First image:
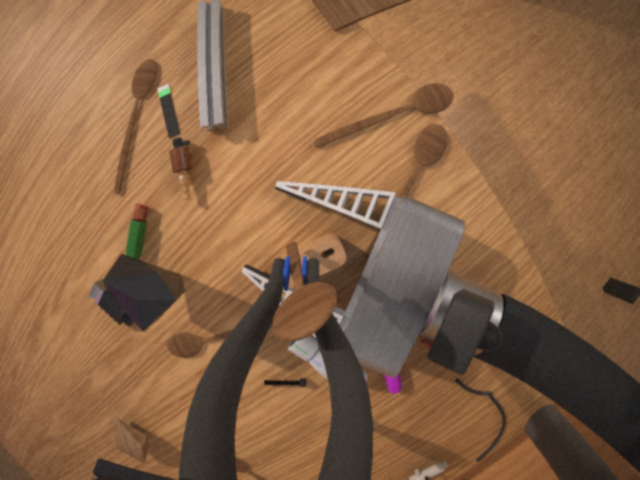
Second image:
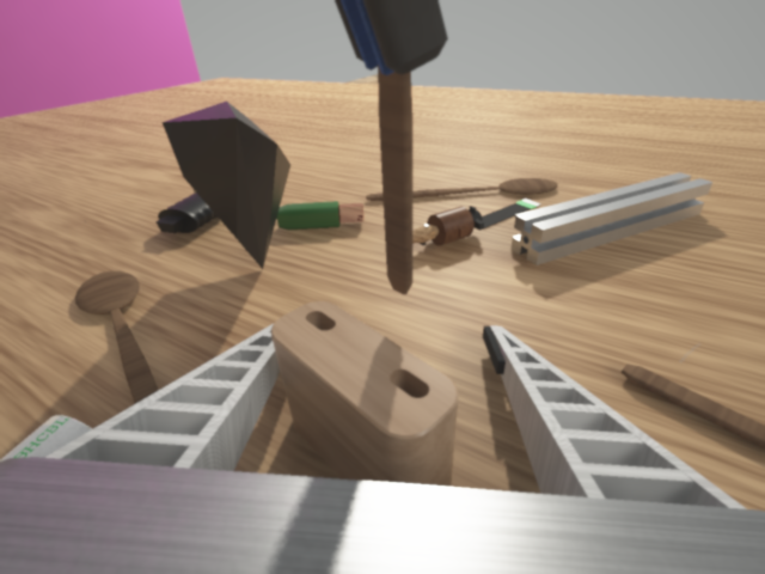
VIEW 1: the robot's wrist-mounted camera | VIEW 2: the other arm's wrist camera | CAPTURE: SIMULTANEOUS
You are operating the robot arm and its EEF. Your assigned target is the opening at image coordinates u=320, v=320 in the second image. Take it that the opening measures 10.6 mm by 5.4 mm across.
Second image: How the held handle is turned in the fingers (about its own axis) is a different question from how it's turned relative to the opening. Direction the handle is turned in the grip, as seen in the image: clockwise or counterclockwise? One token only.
counterclockwise
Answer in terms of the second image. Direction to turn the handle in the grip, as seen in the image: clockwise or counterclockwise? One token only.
clockwise
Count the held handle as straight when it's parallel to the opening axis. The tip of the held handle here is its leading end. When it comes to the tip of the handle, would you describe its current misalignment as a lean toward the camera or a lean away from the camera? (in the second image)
Away
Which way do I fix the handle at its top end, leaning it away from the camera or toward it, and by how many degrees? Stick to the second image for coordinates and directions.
Away from the camera, 8°
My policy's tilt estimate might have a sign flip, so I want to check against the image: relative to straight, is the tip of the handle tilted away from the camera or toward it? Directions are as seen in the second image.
The tip is tilted away from the camera.
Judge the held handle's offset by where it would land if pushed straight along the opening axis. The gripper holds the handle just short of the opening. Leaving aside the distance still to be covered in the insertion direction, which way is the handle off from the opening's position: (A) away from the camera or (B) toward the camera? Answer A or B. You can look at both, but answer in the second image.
A
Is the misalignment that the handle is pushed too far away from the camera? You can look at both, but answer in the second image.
Yes
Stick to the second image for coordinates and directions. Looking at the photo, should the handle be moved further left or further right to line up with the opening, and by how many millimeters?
Further left, 23.0 mm
